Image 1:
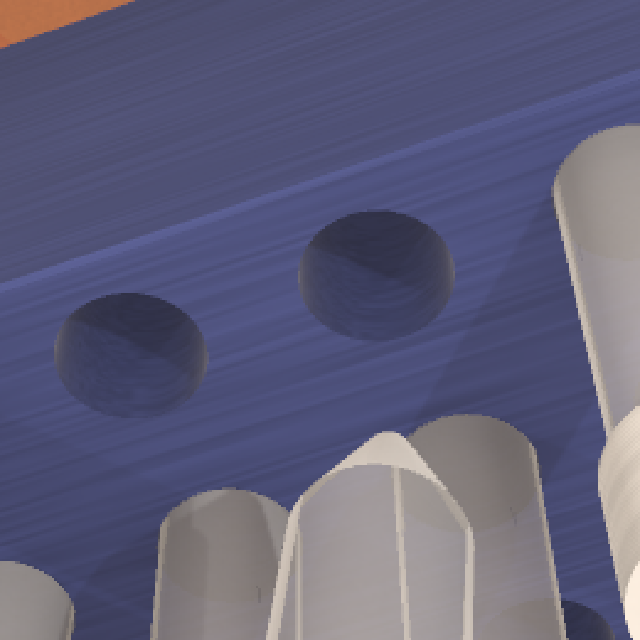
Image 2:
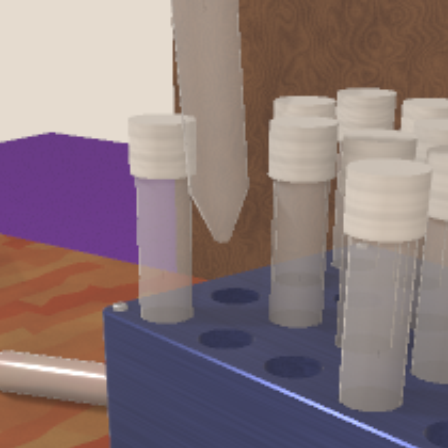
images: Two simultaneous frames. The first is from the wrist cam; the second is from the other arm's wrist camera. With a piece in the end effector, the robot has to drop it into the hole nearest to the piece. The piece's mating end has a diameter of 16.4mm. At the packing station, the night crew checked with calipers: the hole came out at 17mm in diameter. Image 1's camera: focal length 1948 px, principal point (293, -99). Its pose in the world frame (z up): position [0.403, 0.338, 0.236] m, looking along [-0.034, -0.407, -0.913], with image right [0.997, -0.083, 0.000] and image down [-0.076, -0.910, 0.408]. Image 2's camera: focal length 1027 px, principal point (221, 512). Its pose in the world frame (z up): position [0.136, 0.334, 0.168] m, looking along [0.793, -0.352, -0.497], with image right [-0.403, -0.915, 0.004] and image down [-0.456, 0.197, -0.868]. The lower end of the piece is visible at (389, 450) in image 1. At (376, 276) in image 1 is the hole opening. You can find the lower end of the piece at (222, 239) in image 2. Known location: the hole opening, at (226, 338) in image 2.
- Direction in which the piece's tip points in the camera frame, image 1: [0.10, -0.29, 0.95]
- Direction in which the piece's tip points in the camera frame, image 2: [0.07, 0.79, 0.61]
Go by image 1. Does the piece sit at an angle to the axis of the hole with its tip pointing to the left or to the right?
Right
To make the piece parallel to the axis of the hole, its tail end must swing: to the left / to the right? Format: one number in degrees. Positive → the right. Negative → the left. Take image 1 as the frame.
6
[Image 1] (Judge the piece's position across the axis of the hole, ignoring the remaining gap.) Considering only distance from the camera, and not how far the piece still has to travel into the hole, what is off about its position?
It is too close to the camera
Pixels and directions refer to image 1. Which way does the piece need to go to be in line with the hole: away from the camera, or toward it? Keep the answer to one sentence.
It needs to go away from the camera.
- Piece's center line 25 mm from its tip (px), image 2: (215, 151)
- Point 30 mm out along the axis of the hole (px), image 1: (388, 463)
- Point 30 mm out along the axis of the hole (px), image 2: (226, 238)
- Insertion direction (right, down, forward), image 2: [0.00, 0.87, 0.50]
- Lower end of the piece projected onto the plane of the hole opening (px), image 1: (376, 267)
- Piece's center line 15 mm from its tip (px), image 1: (379, 548)
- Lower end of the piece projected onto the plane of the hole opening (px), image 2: (222, 339)
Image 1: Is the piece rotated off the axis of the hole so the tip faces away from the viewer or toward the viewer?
Away
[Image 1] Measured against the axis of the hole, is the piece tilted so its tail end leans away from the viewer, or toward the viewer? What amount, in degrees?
7° toward
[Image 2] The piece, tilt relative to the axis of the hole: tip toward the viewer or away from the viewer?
Away
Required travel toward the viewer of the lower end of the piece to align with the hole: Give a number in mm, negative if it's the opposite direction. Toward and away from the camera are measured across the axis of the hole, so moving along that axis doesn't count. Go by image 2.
-0.4
